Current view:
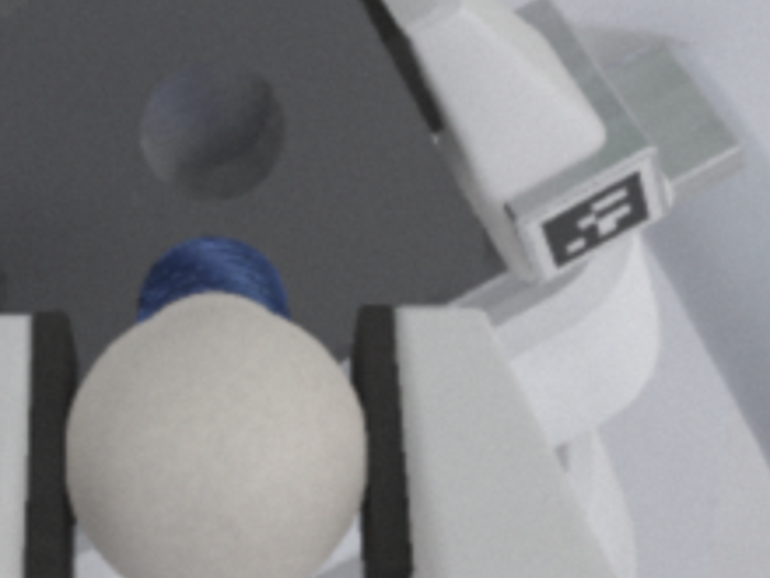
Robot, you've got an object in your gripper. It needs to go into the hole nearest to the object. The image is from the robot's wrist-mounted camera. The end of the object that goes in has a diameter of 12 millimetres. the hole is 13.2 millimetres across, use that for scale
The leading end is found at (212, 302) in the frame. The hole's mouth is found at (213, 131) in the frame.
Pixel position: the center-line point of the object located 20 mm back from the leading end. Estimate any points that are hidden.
(215, 420)

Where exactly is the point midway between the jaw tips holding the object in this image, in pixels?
(213, 335)

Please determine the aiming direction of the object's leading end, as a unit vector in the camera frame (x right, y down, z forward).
[-0.03, -0.36, 0.93]

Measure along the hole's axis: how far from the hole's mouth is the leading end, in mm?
Unclear from nearly end-on: probably 19 to 35 mm. A look from the side would help.

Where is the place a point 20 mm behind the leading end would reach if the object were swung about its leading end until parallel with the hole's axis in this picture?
(234, 403)

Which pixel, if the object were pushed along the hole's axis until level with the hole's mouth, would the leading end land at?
(194, 216)

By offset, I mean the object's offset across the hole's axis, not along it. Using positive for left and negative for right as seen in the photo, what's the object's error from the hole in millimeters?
+4 mm

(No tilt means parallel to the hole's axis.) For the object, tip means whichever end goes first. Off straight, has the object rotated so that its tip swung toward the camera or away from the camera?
Toward the camera

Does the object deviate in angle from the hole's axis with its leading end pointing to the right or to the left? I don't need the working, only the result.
right

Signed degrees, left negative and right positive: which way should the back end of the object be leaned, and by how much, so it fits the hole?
+4.4°

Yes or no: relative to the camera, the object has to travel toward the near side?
Yes

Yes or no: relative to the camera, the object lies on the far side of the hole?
Yes
